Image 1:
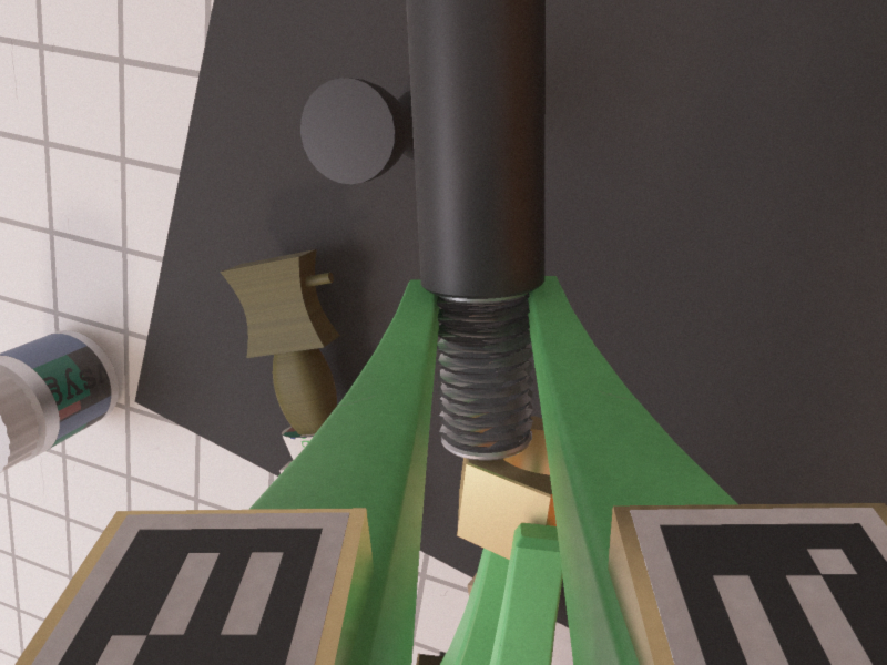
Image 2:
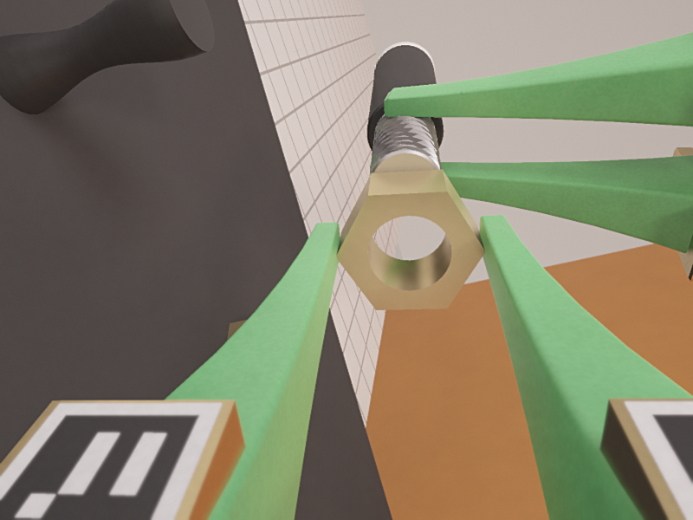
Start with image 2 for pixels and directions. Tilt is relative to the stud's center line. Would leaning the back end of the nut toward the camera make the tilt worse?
Yes

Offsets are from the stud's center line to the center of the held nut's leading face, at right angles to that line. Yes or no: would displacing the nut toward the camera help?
Yes

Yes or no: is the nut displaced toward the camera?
No
